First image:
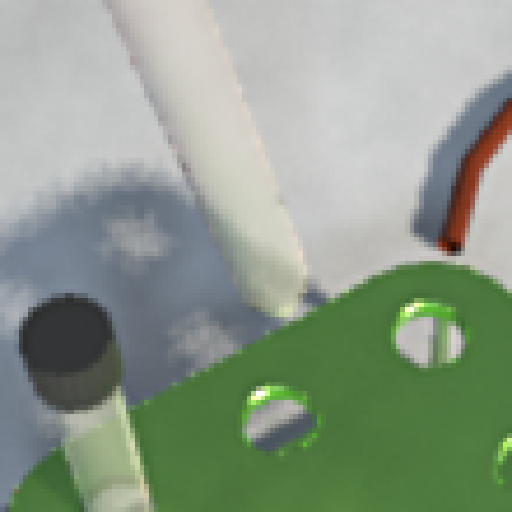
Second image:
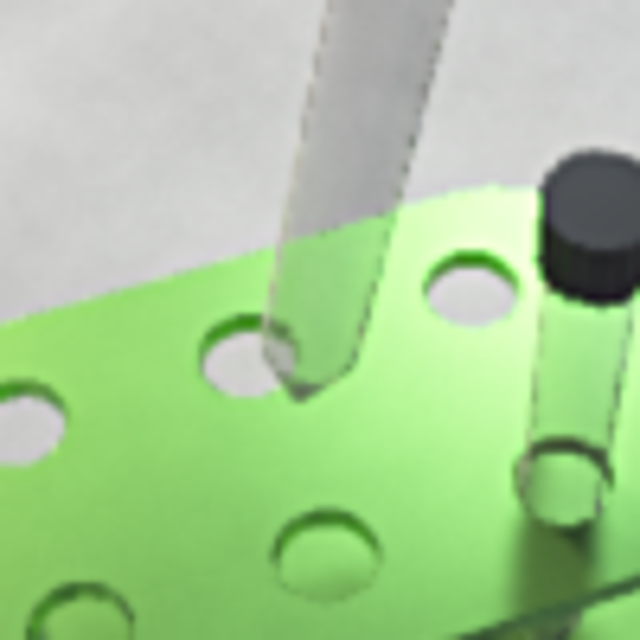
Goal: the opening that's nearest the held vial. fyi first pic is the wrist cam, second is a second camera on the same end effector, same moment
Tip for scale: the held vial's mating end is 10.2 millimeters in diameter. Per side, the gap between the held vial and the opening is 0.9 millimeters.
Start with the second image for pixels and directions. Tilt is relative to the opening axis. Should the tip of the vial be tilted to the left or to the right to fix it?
The tip should be tilted to the right.

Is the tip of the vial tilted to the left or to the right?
The tip is tilted to the left.

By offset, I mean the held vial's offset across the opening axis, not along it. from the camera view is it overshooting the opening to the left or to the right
to the left
